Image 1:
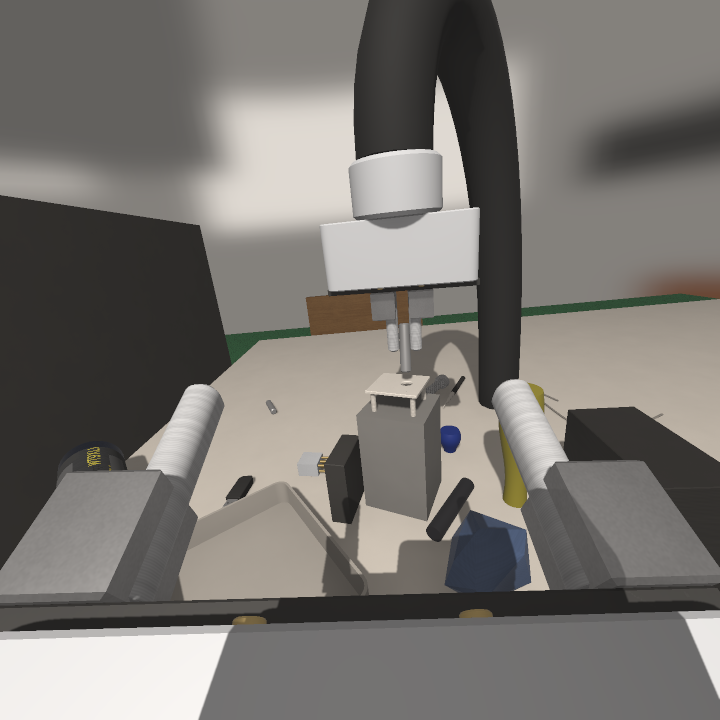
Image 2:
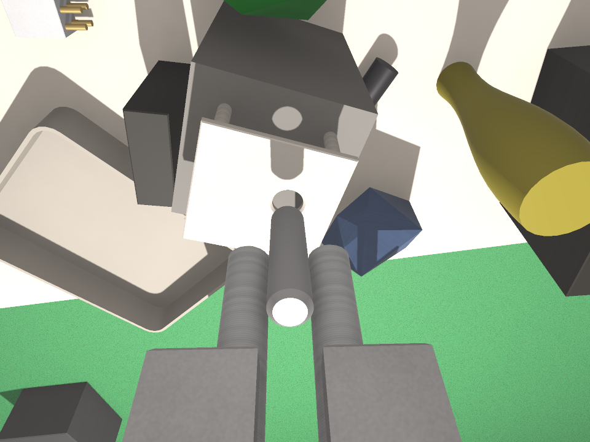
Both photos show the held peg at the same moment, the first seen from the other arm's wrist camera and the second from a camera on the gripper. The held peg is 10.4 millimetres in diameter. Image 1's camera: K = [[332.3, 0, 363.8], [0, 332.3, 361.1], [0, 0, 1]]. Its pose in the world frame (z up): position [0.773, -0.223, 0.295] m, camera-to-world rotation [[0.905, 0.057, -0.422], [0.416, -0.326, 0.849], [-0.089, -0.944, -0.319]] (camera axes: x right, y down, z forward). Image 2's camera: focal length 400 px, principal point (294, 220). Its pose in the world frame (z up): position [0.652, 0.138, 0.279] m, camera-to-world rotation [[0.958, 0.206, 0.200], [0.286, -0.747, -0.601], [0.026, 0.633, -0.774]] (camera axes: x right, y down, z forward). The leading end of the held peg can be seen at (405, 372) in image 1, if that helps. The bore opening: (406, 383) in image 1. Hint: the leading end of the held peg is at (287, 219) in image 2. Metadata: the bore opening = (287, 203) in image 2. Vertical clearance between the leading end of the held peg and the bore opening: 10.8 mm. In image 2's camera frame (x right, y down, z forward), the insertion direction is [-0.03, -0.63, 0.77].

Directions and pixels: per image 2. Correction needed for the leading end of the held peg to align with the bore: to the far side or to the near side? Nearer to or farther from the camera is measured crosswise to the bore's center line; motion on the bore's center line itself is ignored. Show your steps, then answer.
Image 2: tip at (287, 219), bore at (287, 203)
Image 1: tip at (405, 372), bore at (406, 383)
Let g be the gap along the axis, d the offset away from image 2's camera, and s the offset to the right in image 2
s ≈ -0.2 mm
In image 2 it looks 4.8 mm out along the axis: 0.6 g + 0.8 d = 4.8
In image 1 it looks 10.8 mm out along the axis: 0.92 g - 0.39 d - 0.01 s = 10.8
Solving: g = 10.8 mm, d = -2.1 mm
Final answer: Far side
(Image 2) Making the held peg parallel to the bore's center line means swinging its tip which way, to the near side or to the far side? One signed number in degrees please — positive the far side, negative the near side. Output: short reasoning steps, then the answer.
Tip at (287, 219)
30 mm back along its center line: (288, 270)
If it were straight, that would be at (288, 291)
The difference has a component of 18.7 px to the near side
At about 2.65 px/mm, that's 18.7 / 2.65 = 7.1 mm
Its rear end leans asin(7.1 / 30) = 14° that way, so its tip points to the far side
Final answer: -14
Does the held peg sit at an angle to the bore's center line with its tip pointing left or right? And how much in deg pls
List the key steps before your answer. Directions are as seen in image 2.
Tip at (287, 219)
30 mm back along its center line: (288, 270)
If it were straight, that would be at (288, 291)
The difference has a component of 0.6 px right
At about 3.91 px/mm, that's 0.6 / 3.91 = 0.2 mm
Its rear end leans asin(0.2 / 30) = 0° that way
Final answer: 0°
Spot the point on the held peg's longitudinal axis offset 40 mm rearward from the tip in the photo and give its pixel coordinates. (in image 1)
(404, 330)
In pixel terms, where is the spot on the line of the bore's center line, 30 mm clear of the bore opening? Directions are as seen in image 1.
(405, 353)
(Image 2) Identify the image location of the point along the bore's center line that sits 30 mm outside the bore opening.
(289, 266)
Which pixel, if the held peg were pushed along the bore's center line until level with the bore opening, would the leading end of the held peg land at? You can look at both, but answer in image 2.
(287, 199)
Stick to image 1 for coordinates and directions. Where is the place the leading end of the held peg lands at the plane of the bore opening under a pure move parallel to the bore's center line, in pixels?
(406, 382)
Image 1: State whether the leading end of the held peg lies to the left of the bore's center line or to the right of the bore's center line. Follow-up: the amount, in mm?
Left, 0.1 mm
